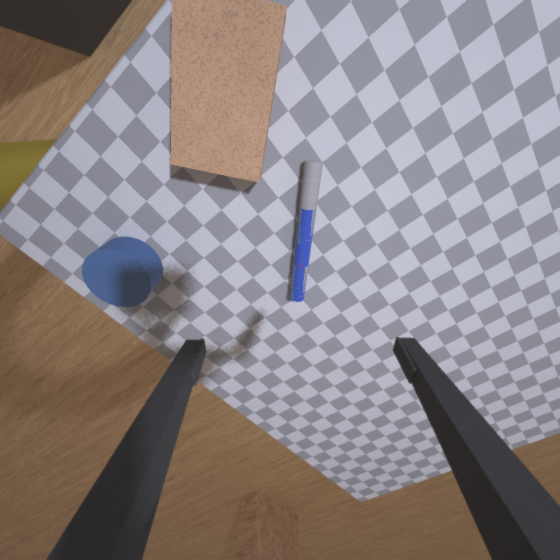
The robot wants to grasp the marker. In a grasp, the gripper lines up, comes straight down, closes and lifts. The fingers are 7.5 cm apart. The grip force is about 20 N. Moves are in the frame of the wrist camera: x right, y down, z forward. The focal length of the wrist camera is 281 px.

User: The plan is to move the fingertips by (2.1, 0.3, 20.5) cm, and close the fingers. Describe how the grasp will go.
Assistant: The fingers miss it, and close on air.

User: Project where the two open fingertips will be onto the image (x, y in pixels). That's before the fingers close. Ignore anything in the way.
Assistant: (272, 305) and (338, 305)

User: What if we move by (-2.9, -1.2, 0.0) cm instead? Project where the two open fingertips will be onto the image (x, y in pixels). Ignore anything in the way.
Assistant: (133, 315) and (321, 313)

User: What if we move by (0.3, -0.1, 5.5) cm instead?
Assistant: (235, 322) and (361, 321)

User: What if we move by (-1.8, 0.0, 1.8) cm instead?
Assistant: (177, 335) and (339, 334)

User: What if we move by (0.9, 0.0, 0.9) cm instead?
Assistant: (231, 340) and (405, 338)

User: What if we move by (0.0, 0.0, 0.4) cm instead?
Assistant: (208, 342) and (389, 341)

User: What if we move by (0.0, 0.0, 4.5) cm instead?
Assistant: (227, 326) and (361, 325)

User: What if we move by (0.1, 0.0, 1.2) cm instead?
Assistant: (216, 338) and (386, 337)

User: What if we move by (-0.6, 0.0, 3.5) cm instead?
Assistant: (212, 329) and (355, 328)
